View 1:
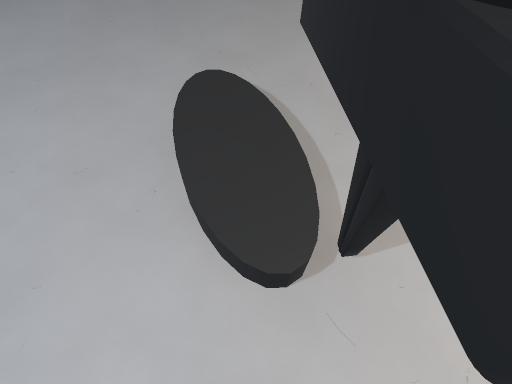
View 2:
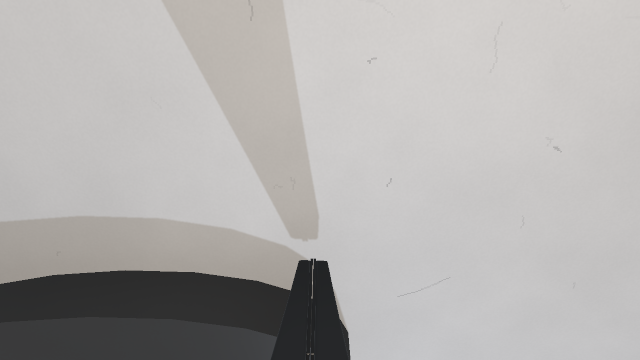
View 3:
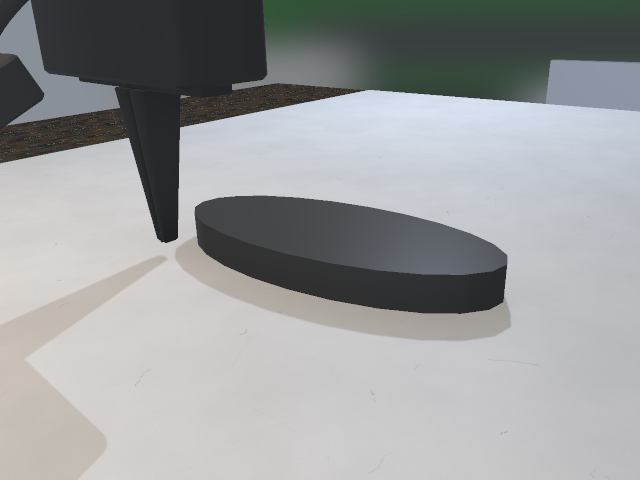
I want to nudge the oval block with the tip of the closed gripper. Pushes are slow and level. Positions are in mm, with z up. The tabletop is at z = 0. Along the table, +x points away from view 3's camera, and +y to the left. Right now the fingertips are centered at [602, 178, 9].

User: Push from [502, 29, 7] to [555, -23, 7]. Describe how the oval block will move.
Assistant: It slides, and turns counterclockwise by about 20° (seen from above).
